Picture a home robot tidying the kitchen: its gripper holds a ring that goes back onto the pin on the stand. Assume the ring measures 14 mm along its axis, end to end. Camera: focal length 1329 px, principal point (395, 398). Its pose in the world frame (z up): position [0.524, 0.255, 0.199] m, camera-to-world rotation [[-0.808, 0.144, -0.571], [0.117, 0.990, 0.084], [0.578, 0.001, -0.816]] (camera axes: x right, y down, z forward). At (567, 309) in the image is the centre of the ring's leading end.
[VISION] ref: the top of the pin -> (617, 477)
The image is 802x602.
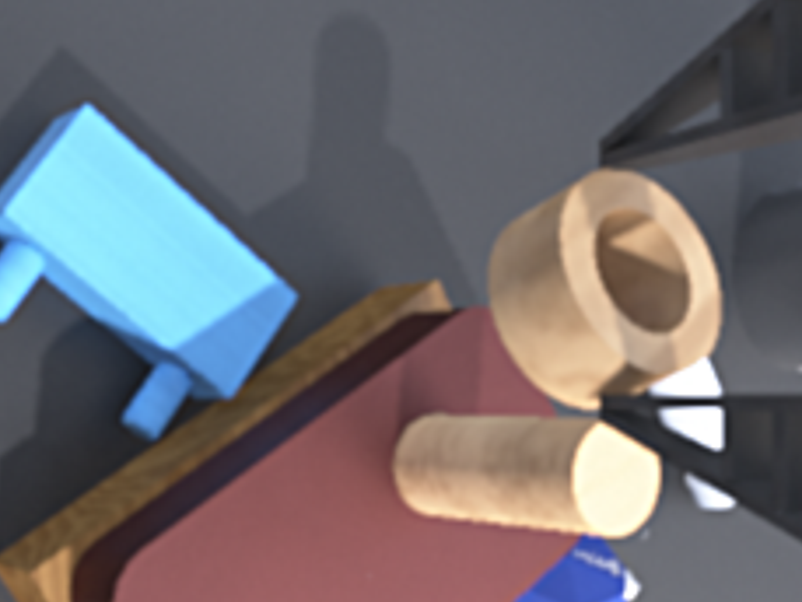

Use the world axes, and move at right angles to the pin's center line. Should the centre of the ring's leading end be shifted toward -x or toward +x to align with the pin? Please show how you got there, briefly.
Move toward the bottom of the picture ≈ 22.4 mm, along [0.14, 0.99, 0.00]
Move further from the camera ≈ 12.8 mm, along [-0.99, 0.14, 0.00]
x: 22.4 × 0.14 + 12.8 × -0.99 = -9.5 mm
So: -x
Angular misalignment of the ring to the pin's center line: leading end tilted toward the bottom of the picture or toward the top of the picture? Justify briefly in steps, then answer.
Leading end at (567, 309)
10 mm back along its center line: (621, 281)
If it were straight, that would be at (622, 304)
The difference has a component of 23.6 px toward the top of the picture
At about 8.1 px/mm, that's 23.6 / 8.1 = 2.9 mm
Its rear end leans asin(2.9 / 10) = 17° that way, so its leading end points toward the bottom of the picture
So: Down
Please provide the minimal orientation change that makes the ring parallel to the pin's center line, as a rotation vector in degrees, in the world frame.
[-17, 4, 0]
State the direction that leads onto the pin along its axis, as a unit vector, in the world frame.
[0.00, 0.00, -1.00]
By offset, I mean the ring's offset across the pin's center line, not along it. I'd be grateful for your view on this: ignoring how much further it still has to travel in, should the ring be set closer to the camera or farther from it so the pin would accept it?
farther
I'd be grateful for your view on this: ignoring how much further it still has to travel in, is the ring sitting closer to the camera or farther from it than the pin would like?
closer
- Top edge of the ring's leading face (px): (546, 214)
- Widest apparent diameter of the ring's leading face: 206 px
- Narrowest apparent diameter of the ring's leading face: 138 px
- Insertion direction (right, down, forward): [-0.58, 0.00, 0.82]
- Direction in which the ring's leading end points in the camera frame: [-0.57, 0.29, 0.77]
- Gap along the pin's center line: 4.0 mm
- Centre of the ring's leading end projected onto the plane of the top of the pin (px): (546, 310)
